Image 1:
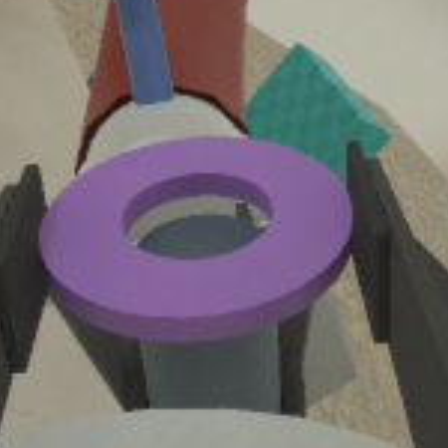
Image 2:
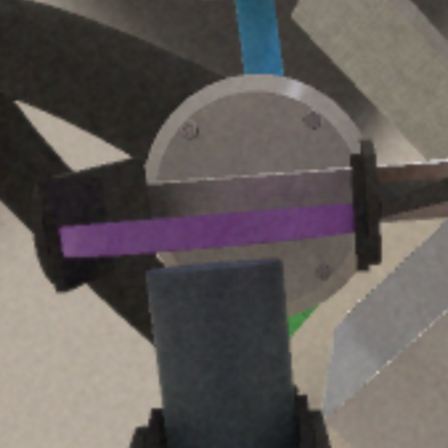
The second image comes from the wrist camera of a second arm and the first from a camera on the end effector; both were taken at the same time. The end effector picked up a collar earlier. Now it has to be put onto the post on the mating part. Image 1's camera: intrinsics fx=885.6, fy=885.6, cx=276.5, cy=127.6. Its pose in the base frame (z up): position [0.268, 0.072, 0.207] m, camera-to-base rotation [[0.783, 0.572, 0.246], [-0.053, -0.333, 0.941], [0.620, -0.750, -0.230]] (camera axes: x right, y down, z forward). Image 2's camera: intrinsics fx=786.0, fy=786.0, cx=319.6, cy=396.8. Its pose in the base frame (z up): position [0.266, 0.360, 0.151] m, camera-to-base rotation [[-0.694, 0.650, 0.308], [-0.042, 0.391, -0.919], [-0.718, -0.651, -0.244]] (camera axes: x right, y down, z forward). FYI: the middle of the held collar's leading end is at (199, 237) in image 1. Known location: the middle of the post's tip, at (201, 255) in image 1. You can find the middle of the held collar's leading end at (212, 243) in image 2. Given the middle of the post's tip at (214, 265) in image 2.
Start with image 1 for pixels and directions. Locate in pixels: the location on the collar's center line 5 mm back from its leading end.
(197, 213)
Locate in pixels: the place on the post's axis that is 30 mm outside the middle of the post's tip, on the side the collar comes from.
(187, 107)
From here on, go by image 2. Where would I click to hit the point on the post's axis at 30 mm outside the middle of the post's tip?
(196, 98)
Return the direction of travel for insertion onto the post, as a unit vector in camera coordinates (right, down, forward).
[0.08, 0.97, 0.23]
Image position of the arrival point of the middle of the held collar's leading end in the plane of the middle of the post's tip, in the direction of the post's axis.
(214, 265)
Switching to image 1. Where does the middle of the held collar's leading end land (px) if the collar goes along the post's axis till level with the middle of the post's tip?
(201, 255)
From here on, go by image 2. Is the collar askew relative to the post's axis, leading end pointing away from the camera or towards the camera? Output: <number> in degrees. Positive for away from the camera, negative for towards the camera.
0.2
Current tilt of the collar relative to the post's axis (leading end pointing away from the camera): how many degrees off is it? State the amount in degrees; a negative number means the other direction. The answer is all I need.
0.2
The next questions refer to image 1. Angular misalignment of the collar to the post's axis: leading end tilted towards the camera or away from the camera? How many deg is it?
0.2° towards
